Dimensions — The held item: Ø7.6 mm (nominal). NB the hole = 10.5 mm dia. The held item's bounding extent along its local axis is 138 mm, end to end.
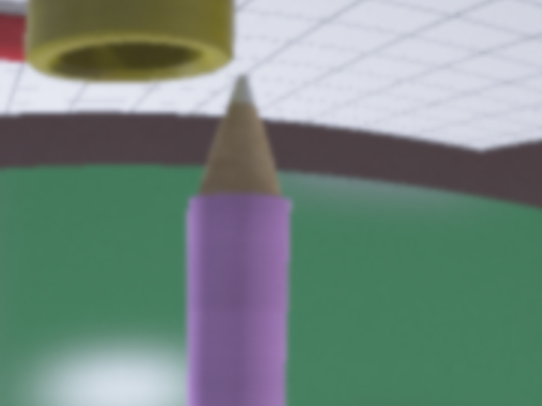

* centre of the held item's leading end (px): (242, 74)
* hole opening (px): (130, 62)
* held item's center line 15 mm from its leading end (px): (238, 252)
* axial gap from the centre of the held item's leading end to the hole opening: 0 mm
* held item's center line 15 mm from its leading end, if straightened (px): (238, 252)
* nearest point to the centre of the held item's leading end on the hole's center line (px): (130, 63)
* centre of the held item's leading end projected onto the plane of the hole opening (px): (242, 73)
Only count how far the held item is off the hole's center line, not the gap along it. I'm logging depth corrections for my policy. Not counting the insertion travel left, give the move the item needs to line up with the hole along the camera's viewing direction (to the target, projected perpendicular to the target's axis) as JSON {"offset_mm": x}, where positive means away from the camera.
{"offset_mm": -3}
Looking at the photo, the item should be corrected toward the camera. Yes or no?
Yes
